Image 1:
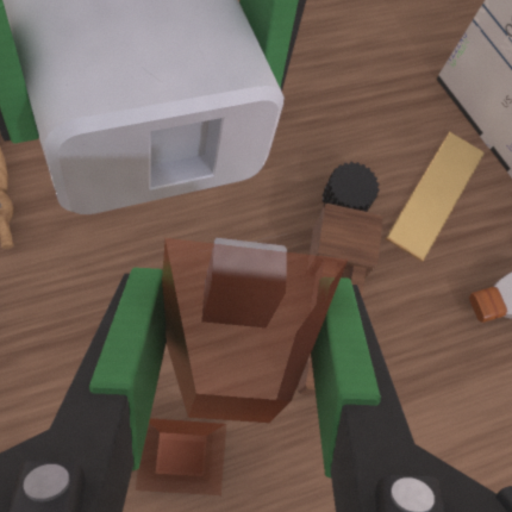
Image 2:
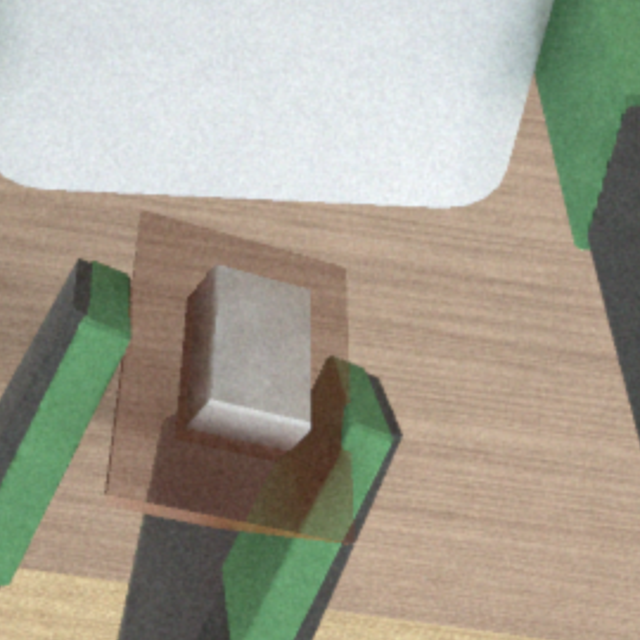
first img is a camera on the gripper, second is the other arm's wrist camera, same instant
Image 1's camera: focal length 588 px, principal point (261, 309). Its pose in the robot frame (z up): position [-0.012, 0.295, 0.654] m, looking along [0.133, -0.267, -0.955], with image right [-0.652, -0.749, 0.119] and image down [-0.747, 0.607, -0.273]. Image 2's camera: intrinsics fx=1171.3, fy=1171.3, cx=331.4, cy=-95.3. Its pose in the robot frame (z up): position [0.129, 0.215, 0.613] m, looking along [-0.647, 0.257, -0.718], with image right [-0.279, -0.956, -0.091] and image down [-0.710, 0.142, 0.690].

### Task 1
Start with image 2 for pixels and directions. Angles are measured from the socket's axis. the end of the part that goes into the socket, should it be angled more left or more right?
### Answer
left
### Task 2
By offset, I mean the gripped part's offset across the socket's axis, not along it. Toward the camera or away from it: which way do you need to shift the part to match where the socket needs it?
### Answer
Away
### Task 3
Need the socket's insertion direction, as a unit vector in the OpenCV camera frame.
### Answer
[0.08, -0.77, -0.63]
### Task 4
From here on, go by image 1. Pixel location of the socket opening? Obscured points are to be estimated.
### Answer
(184, 155)
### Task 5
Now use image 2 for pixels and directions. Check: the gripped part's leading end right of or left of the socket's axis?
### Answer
Right
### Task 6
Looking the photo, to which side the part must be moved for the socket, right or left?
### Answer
Left
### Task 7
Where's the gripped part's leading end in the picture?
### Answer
(263, 341)
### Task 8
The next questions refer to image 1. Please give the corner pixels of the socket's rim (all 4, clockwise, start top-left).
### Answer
(151, 132), (222, 118), (213, 175), (151, 189)
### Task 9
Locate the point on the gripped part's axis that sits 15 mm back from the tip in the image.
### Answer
(239, 339)
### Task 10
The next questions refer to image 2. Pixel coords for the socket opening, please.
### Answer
(278, 89)
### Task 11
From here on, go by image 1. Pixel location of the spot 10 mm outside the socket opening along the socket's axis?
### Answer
(199, 194)
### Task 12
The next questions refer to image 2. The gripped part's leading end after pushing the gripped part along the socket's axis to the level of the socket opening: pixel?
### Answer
(279, 162)
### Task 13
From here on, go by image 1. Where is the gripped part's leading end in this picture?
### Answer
(243, 262)
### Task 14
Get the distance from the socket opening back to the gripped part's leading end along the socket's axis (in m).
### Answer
0.0318
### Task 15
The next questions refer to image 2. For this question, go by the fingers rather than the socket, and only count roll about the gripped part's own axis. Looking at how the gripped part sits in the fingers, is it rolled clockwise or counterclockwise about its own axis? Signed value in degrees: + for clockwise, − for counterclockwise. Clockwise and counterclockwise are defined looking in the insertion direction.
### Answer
7.7
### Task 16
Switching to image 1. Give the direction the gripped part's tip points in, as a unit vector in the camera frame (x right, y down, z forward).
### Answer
[0.03, -0.92, 0.38]
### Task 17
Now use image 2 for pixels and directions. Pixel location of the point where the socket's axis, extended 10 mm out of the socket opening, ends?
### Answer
(273, 152)
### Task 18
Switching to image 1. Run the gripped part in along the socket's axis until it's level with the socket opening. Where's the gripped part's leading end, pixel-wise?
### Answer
(188, 127)
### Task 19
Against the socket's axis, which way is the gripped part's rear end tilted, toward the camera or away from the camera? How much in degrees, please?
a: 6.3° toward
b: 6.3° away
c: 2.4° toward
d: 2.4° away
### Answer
a
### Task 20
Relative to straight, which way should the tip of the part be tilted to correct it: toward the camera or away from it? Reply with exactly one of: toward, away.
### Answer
toward
